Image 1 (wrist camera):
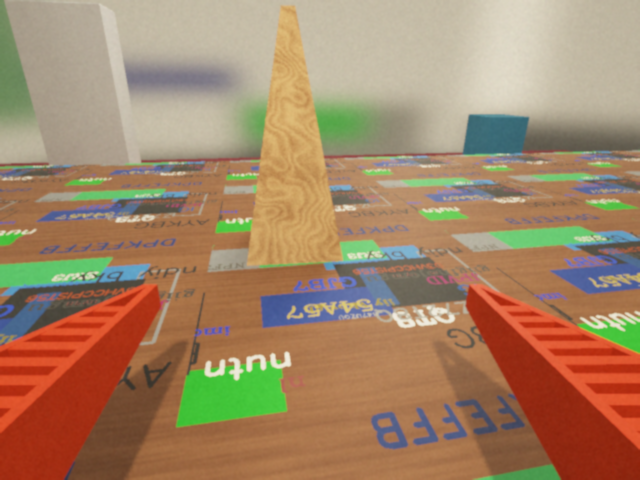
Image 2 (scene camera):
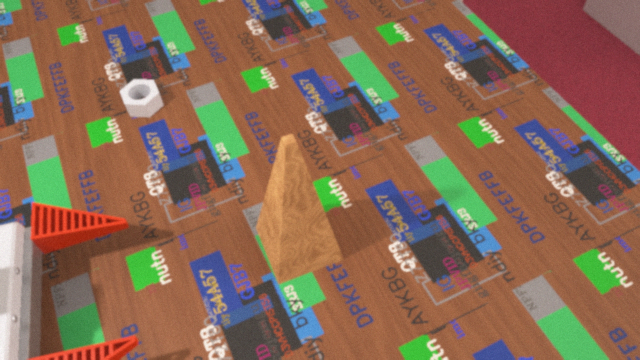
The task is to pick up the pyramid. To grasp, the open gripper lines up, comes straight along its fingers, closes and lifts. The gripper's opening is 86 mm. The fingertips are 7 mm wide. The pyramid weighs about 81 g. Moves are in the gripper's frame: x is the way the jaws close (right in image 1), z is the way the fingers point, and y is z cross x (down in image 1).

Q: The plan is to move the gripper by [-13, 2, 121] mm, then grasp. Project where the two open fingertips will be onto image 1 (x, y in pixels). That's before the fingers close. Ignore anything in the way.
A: [219, 189] and [366, 190]

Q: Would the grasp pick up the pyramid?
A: Yes
